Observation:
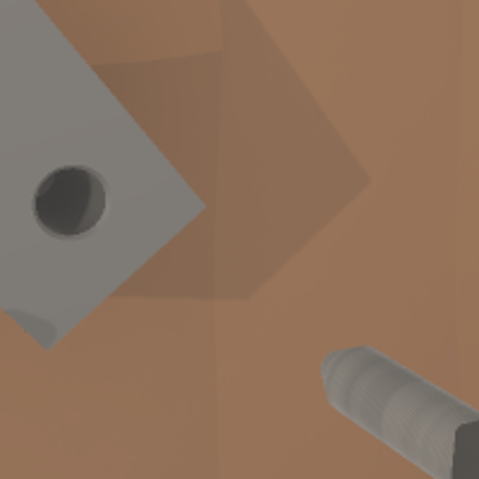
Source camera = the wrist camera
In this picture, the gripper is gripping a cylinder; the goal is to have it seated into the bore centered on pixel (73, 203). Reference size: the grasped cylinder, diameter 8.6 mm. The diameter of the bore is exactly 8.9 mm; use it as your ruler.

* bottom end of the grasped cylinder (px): [335, 365]
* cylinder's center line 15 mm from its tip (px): [402, 409]
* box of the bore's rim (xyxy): [37, 169, 107, 236]
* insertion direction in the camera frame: [-0.65, -0.28, 0.71]
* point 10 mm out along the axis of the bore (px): [102, 222]
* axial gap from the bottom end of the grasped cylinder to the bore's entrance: 32.7 mm
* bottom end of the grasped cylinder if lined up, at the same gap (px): [181, 274]
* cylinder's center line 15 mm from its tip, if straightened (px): [402, 409]
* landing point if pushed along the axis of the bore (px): [216, 289]
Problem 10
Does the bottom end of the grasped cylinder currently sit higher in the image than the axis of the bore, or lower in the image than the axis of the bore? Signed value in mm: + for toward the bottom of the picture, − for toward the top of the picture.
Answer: +16.7
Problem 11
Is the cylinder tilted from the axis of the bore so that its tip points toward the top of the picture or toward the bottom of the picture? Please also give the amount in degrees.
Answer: 0 deg
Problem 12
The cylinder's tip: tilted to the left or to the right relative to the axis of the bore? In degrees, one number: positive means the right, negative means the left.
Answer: 0
